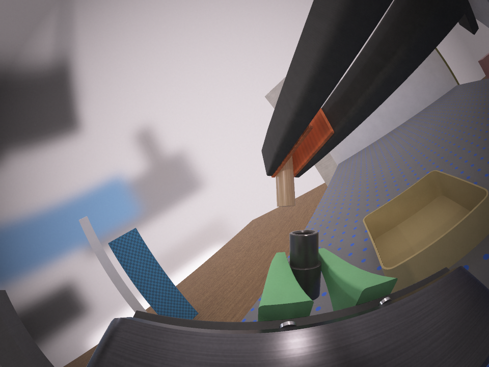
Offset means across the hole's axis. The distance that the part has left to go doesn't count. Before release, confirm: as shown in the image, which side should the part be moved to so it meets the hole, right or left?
Right
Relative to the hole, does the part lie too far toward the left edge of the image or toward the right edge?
It lies too far toward the left edge.
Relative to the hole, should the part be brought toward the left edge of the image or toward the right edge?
It should be brought toward the right edge.
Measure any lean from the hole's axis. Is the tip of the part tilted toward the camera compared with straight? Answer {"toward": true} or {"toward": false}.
{"toward": true}
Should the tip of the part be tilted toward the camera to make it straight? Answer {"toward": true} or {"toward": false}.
{"toward": false}
